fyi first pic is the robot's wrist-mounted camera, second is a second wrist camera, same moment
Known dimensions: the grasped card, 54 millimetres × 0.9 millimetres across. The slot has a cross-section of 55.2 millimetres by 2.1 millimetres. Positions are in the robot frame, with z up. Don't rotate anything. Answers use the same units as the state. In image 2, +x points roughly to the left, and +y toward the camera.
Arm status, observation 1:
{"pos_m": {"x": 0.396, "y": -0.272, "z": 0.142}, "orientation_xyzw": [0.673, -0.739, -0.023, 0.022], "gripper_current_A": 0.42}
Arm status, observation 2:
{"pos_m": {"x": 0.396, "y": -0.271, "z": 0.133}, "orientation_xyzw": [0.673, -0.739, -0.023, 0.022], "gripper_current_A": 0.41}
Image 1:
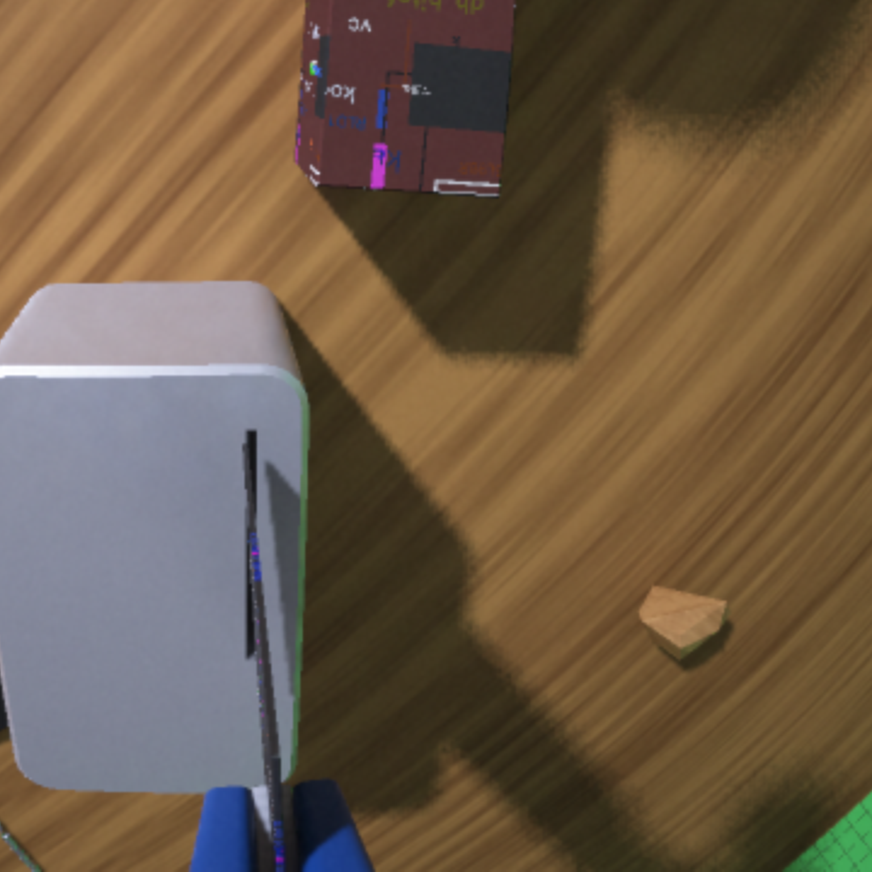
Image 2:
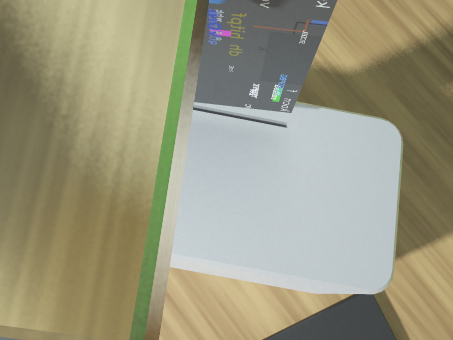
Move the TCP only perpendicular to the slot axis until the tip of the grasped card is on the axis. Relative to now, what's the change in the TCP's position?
{"x": 0.000, "y": 0.000, "z": 0.000}

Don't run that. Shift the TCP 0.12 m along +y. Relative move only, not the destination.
{"x": 0.000, "y": 0.120, "z": 0.000}

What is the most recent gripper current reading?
0.41 A
